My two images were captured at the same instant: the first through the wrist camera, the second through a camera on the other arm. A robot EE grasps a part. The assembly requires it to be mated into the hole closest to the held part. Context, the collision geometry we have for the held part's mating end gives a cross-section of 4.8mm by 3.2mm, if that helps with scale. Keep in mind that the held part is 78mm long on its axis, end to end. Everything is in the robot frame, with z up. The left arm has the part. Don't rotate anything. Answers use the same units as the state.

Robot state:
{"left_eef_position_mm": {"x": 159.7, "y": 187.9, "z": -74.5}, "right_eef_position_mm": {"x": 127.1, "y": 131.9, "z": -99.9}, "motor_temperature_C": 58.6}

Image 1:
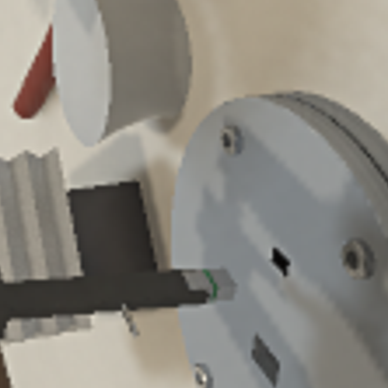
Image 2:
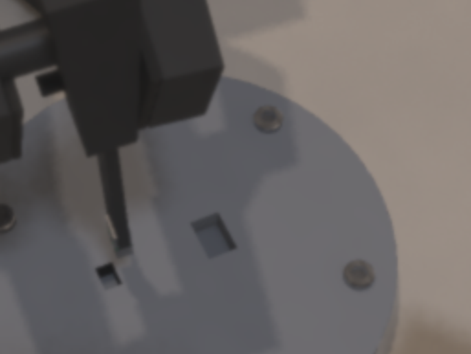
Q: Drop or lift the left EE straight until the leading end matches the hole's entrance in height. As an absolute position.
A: {"x": 159.7, "y": 187.9, "z": -84.1}
